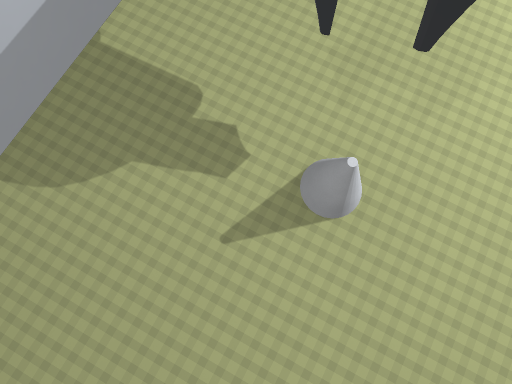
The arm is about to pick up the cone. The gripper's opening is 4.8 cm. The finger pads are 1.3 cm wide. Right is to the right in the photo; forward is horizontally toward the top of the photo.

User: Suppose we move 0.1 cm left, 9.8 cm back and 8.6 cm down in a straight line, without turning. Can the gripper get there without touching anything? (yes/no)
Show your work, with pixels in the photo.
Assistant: Path of the gripper's tip: [371, 41] to [342, 239]
Height above the table: 7.6 cm to -0.9 cm
After 8.5 cm, a finger hits the cone at [314, 172].
Answer: no
